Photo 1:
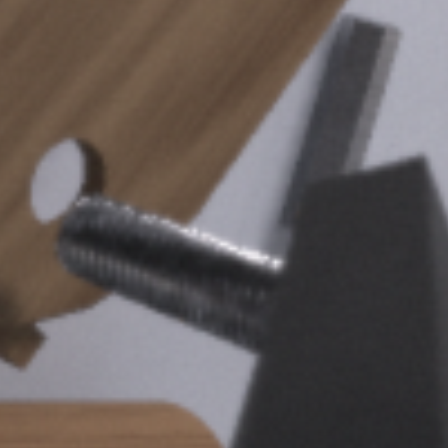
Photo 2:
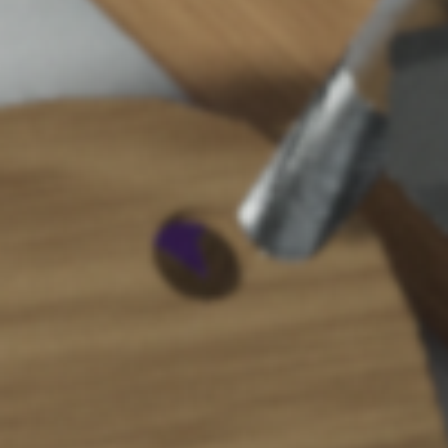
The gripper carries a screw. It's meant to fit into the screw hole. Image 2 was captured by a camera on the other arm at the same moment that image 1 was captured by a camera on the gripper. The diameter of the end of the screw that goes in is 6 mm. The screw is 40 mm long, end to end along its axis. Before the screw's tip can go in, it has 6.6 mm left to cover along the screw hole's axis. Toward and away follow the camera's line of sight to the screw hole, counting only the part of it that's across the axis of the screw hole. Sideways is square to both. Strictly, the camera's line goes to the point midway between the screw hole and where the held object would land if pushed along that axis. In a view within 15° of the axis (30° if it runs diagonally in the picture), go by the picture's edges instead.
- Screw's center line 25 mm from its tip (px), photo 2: (424,29)
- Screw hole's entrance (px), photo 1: (69,184)
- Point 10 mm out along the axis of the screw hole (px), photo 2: (243,196)
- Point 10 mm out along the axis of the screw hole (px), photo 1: (154,212)
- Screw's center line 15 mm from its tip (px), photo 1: (231,292)

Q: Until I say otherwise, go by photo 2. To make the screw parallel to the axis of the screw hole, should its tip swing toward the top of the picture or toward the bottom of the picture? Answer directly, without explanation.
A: Up
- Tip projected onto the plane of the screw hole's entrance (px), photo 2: (256,260)

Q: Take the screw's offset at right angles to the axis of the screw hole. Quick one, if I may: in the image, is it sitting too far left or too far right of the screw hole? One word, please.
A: right

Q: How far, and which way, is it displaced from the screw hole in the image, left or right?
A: 3.7 mm right
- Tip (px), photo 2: (285,223)
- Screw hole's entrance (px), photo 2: (202,253)
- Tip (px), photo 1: (86,234)
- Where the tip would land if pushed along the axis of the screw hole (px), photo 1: (32,215)
